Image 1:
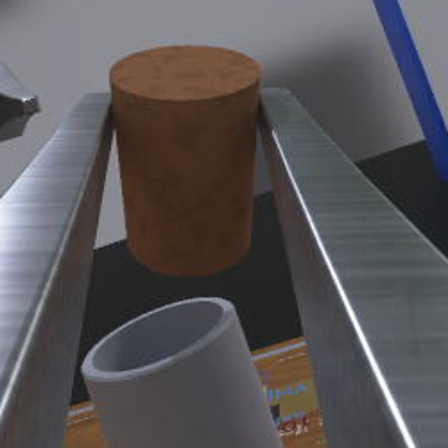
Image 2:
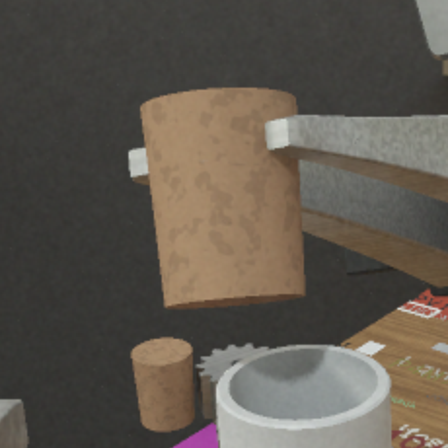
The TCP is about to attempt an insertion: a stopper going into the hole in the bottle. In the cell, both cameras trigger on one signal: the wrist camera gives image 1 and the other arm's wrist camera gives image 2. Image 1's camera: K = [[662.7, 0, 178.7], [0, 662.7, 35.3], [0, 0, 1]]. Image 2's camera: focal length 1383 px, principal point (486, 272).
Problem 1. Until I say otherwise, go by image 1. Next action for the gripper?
Tilt the stopper's top 14 deg left and 25 deg to the far side, pivoting on its lower end. Shift the stopper 10 mm left and 1 mm to the near side. Then slide it straight in.
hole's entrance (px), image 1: (157, 333)
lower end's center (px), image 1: (189, 236)
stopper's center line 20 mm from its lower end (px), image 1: (186, 128)
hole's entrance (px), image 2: (303, 382)
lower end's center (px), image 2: (235, 301)
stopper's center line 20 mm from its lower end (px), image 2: (224, 170)
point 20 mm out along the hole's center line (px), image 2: (297, 262)
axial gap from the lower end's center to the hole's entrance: 13 mm
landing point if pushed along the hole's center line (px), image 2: (240, 375)
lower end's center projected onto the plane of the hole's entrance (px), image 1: (214, 308)
